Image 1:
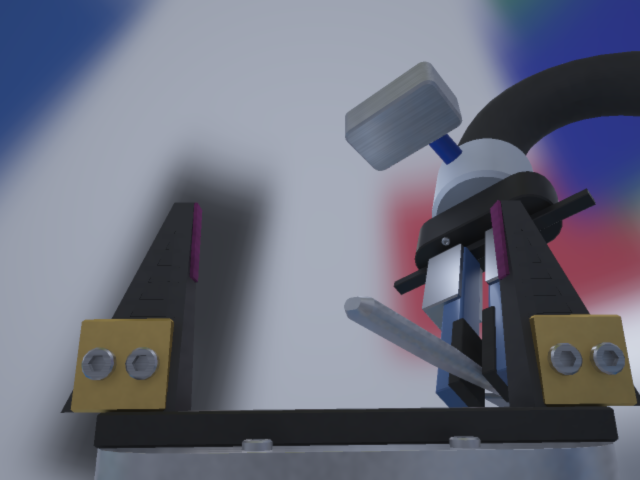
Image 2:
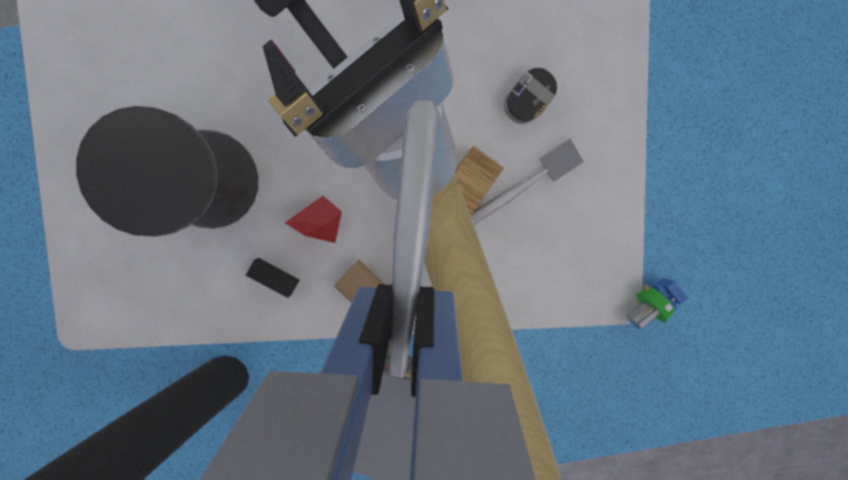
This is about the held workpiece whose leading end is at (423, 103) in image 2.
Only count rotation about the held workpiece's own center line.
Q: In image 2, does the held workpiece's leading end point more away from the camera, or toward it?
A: Away

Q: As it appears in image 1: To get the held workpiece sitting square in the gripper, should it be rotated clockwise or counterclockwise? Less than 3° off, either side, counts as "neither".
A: Counterclockwise

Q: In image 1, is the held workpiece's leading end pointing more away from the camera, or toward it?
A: Toward
